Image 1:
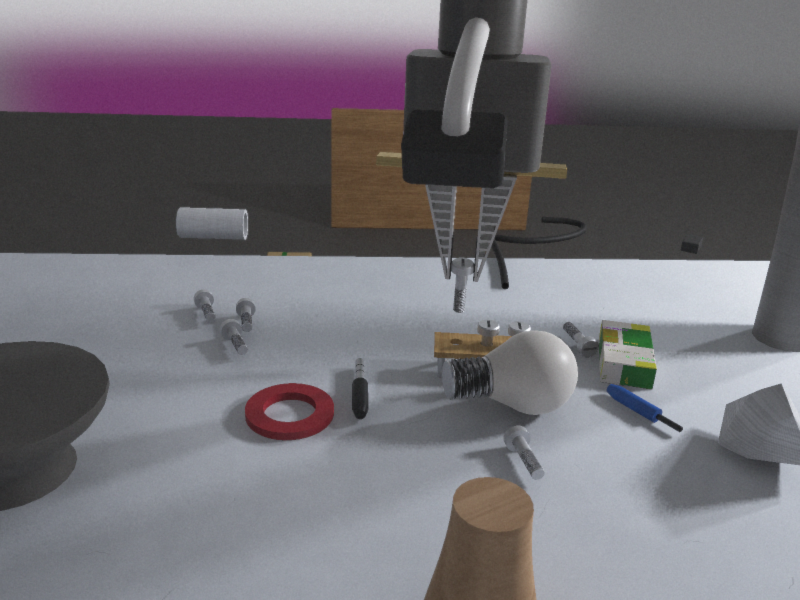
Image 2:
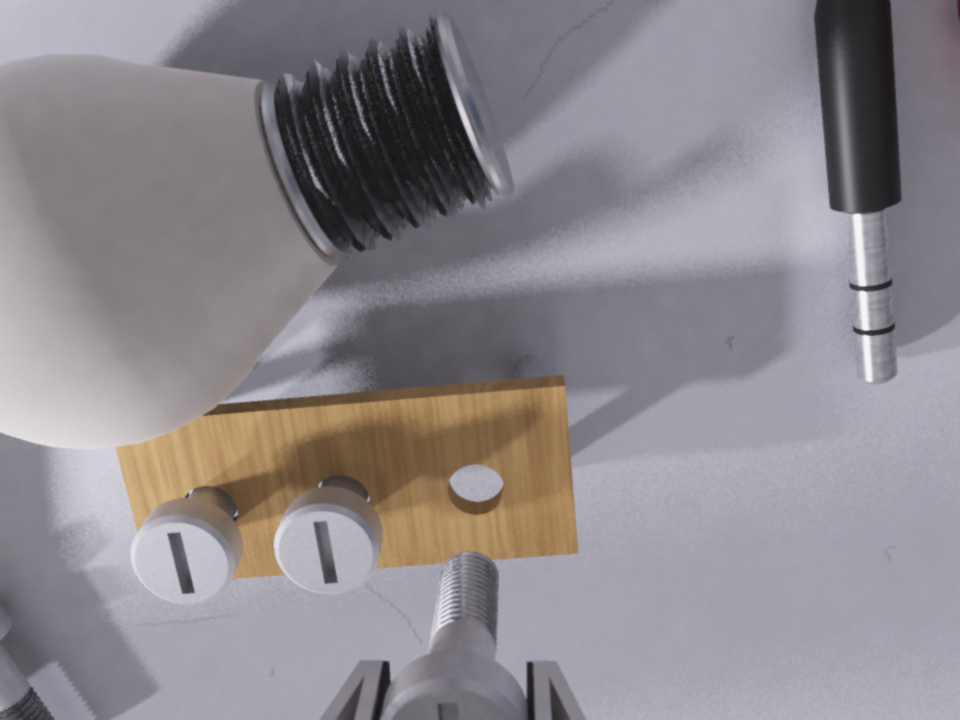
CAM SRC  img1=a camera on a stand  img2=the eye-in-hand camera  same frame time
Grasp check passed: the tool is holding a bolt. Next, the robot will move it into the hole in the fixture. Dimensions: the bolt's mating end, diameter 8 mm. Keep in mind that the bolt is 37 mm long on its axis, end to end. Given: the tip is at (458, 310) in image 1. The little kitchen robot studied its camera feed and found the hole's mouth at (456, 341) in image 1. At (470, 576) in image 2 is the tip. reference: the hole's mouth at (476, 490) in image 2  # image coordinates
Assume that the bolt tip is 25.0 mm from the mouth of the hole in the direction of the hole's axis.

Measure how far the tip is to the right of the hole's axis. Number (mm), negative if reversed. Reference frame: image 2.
0.0
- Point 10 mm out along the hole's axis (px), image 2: (473, 523)
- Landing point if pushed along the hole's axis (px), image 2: (476, 486)
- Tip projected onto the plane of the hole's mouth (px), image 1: (456, 342)
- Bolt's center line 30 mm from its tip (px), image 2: (456, 707)
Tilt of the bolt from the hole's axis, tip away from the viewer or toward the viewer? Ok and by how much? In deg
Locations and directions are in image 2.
Away, 7°
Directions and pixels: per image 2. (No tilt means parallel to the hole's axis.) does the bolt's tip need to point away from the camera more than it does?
no
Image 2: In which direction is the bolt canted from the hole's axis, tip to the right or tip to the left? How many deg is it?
Right, 1°
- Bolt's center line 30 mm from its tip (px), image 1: (462, 271)
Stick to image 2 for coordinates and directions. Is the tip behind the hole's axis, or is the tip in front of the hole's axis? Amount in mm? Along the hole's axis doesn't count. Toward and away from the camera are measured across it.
In front, 0.6 mm
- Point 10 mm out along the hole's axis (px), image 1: (457, 329)
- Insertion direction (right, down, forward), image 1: [-0.04, 0.90, 0.43]
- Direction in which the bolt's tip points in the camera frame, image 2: [0.04, -0.26, 0.96]
